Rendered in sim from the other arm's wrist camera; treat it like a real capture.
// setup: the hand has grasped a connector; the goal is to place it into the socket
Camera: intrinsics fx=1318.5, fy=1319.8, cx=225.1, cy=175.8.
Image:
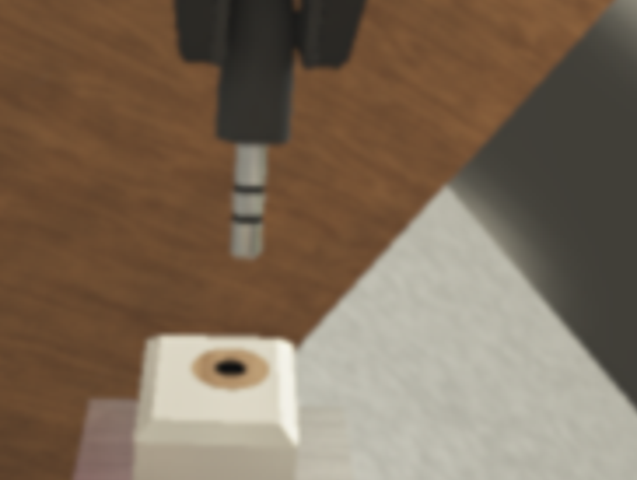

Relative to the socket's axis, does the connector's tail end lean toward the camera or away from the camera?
away
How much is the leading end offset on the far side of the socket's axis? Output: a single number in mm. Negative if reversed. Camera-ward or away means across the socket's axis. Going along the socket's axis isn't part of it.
-4
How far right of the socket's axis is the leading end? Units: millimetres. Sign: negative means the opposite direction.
1
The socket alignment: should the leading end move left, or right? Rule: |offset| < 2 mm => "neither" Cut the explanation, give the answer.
neither
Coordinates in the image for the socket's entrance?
(230, 368)
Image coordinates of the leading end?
(244, 254)
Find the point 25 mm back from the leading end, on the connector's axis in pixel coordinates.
(258, 41)
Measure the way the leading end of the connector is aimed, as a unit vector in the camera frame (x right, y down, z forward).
[-0.06, 0.97, 0.24]
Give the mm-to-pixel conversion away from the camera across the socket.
4.2
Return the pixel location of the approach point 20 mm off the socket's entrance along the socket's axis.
(236, 223)
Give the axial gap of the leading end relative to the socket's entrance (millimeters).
18 mm
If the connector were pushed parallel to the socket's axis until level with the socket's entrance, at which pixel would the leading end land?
(239, 387)
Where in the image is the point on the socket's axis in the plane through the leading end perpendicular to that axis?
(235, 238)
